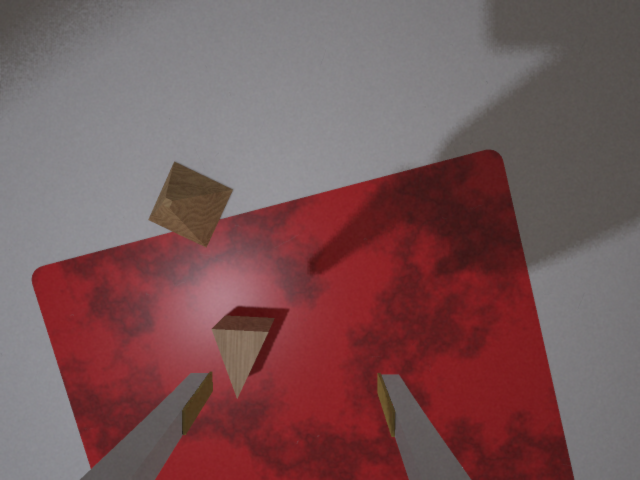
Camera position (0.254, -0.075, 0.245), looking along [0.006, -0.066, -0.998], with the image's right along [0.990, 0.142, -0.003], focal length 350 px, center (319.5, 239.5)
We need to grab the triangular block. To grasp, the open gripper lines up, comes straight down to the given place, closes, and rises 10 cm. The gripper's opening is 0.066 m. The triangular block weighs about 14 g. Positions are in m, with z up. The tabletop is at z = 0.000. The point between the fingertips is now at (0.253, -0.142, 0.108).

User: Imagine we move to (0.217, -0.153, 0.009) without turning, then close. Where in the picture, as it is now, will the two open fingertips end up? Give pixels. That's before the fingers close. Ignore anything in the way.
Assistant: (202, 320) and (299, 321)

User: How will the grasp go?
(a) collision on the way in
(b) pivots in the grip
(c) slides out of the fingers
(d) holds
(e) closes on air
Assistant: d

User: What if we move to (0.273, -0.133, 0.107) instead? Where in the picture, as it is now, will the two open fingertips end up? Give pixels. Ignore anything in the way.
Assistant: (263, 364) and (426, 366)

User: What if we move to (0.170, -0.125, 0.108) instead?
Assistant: (8, 311) and (174, 313)

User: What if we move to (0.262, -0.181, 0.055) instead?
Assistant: (249, 406) and (366, 407)

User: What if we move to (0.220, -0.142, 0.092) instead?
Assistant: (149, 353) and (297, 355)
